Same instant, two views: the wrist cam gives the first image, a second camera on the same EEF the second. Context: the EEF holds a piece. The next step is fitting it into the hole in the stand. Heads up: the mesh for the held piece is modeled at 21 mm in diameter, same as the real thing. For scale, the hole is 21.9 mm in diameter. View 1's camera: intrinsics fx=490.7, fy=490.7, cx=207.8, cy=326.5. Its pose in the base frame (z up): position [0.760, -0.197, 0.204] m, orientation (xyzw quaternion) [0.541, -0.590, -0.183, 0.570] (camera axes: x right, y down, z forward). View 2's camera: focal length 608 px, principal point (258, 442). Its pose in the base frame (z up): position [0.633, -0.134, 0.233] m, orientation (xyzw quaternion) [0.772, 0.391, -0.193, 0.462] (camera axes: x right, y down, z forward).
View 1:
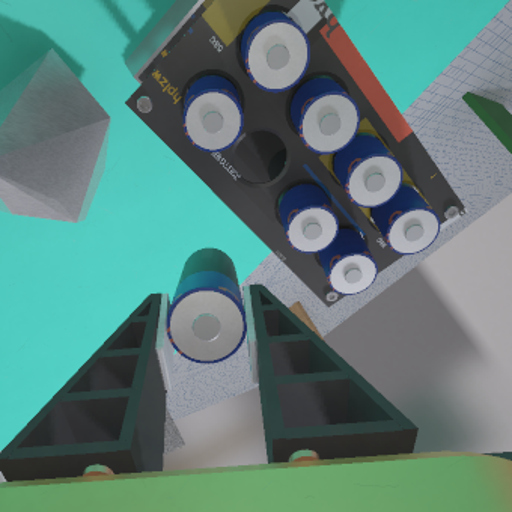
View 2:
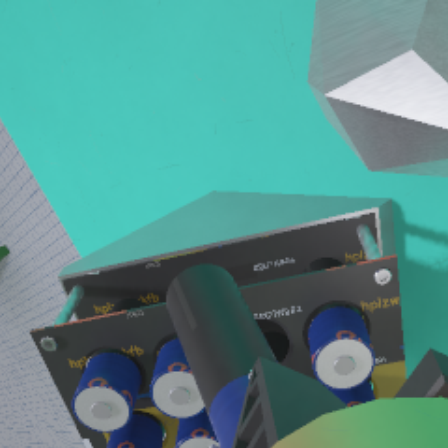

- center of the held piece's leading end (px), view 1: (209, 274)
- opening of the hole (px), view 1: (260, 158)
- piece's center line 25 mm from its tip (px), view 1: (208, 288)
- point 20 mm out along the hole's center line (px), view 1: (265, 176)
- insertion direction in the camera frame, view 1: [-0.01, -0.61, 0.79]
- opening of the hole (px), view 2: (260, 346)
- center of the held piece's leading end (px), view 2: (201, 296)
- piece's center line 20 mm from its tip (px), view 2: (220, 336)
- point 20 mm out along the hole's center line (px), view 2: (260, 374)
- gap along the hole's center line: 34.9 mm
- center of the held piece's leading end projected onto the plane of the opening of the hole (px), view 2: (208, 252)
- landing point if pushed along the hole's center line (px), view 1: (208, 233)
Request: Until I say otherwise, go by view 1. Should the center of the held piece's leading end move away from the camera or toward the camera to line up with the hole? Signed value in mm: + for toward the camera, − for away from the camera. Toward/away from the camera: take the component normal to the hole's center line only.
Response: 30.3
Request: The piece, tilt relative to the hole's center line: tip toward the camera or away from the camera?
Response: away
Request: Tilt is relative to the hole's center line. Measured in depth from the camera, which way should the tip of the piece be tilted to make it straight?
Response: Toward the camera
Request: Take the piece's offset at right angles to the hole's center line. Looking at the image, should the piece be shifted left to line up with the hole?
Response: No
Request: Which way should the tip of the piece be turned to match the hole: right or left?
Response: Right
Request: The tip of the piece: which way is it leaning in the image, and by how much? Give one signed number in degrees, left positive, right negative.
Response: 1.8°
